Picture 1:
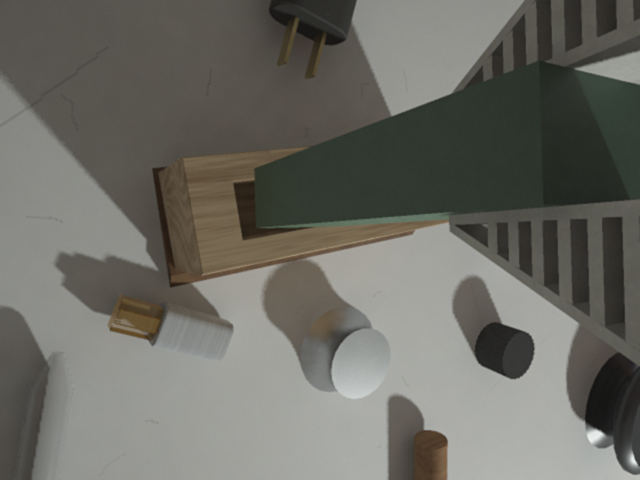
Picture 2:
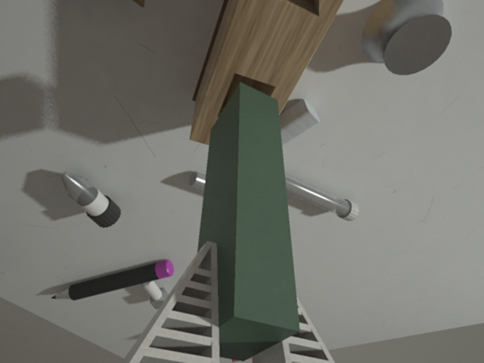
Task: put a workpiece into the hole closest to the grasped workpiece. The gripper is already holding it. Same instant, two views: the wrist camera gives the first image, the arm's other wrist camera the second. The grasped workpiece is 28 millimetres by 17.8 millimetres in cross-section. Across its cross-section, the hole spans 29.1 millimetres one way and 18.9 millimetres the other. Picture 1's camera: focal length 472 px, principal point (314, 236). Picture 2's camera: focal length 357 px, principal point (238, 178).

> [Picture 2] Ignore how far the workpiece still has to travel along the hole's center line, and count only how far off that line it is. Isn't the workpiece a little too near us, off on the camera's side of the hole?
Yes
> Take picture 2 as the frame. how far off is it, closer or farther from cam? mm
closer, 2 mm
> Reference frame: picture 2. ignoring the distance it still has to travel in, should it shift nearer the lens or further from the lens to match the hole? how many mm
further from the lens, 2 mm
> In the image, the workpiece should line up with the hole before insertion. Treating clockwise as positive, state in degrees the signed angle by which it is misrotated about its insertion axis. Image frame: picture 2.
+8.1°
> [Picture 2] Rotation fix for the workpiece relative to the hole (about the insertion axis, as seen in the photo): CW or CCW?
CCW
